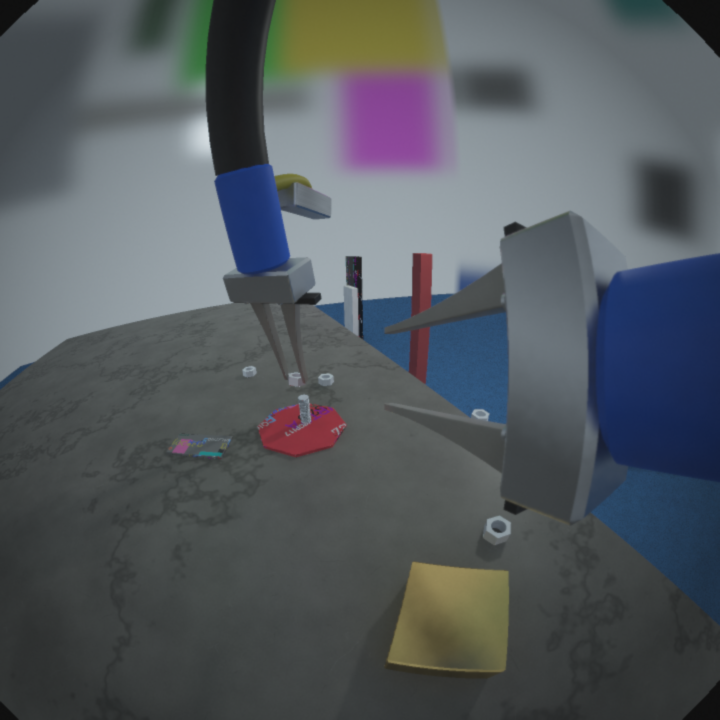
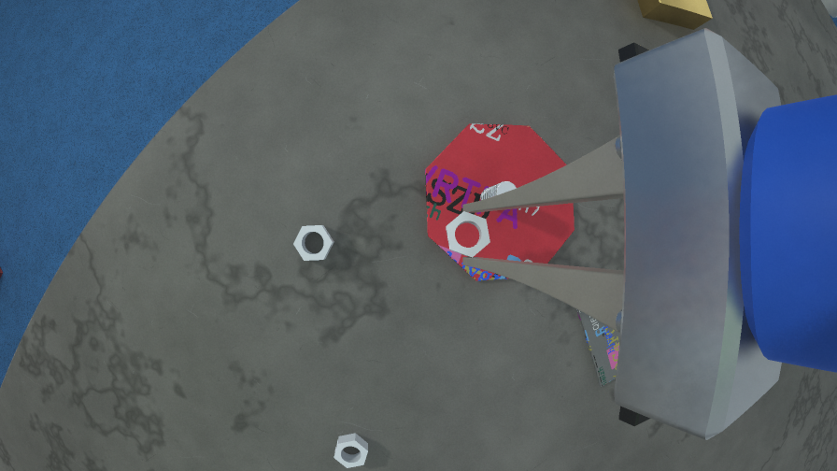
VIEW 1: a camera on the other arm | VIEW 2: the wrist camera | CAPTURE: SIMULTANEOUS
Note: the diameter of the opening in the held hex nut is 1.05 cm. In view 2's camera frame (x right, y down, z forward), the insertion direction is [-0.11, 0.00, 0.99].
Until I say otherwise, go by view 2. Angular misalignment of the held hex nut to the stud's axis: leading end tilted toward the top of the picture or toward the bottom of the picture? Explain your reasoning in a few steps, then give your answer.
Leading end at [466, 235]
10 mm back along its center line: [468, 233]
If it were straight, that would be at [472, 235]
The difference has a component of 2.5 px toward the top of the picture
At about 2.57 px/mm, that's 2.5 / 2.57 = 1.0 mm
Its rear end leans asin(1.0 / 10) = 6° that way, so its leading end points toward the bottom of the picture
So: down
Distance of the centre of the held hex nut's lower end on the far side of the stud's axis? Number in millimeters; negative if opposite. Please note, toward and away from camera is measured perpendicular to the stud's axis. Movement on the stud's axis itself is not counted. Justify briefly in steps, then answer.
View 2: leading end at [466, 235], stud at [507, 192]
View 1: leading end at [296, 383], stud at [303, 397]
Let g be the gap along the axis, d the offset away from view 2's camera, and s the offset downward in view 2
s ≈ 14.7 mm
In view 2 it looks -21.3 mm out along the axis: 0.35 g + 0.93 d - 0.12 s = -21.3
In view 1 it looks 14.0 mm out along the axis: 0.88 g - 0.44 d + 0.19 s = 14.0
Solving: g = 1.9 mm, d = -21.7 mm
So: -21.7
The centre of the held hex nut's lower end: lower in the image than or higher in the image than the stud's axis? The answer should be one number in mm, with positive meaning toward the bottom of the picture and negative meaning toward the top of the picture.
14.7
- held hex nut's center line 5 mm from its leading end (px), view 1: [296, 378]
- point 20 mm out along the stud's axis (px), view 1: [301, 377]
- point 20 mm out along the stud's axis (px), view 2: [524, 186]
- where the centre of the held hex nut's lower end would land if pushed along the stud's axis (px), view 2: [465, 235]
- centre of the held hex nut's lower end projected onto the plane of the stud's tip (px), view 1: [296, 385]
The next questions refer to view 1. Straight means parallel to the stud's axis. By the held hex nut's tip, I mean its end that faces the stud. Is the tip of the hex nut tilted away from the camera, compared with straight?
No
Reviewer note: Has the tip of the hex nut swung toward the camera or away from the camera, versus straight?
The tip has swung 6° toward the camera.
